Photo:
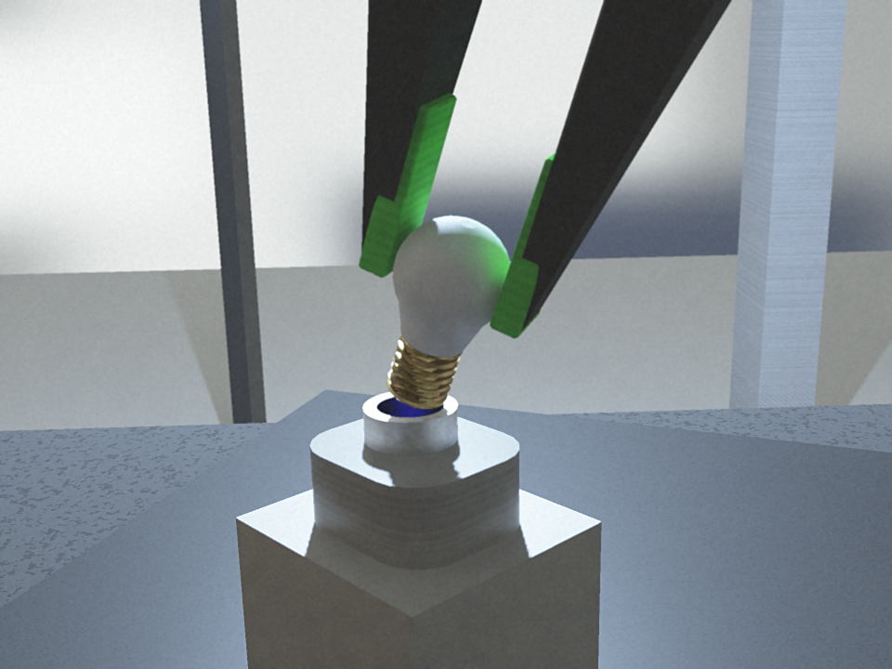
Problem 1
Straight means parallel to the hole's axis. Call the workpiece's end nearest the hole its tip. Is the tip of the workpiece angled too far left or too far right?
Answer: Too far left
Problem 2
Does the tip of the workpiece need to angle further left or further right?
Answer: Further right
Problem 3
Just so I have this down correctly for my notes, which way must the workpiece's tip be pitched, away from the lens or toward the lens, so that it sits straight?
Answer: Toward
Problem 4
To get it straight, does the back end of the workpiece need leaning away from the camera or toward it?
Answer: Away from the camera
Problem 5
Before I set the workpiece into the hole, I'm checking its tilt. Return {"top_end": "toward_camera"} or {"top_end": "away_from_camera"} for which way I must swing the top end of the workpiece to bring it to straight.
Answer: {"top_end": "away_from_camera"}
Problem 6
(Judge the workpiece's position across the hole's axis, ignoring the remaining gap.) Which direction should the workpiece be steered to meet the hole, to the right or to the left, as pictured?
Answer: It should be steered to the left.
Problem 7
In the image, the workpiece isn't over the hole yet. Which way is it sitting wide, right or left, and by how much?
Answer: Right, 1 mm
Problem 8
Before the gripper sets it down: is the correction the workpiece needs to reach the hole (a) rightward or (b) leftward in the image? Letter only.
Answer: b
